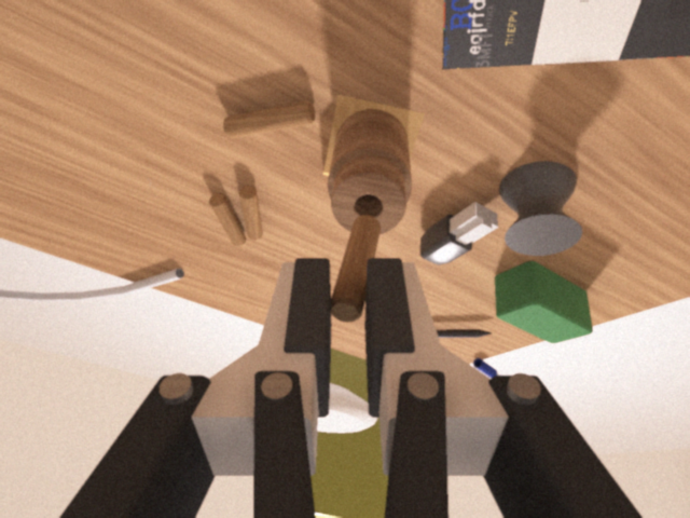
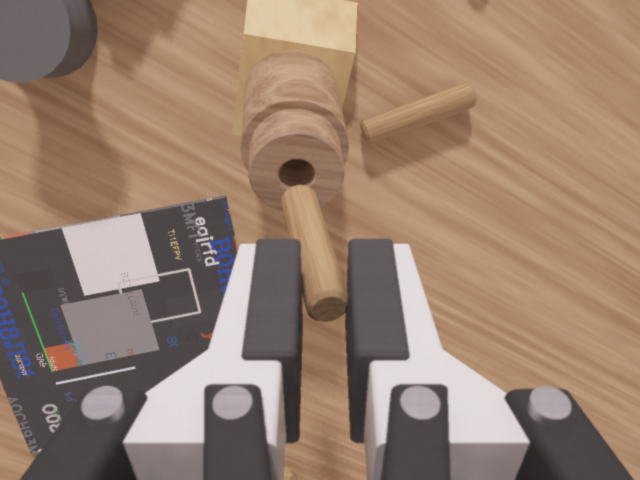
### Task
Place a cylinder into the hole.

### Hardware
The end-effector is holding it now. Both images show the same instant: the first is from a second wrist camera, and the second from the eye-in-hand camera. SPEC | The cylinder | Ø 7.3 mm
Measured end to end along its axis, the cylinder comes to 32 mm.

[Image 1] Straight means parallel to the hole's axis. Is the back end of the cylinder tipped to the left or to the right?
left
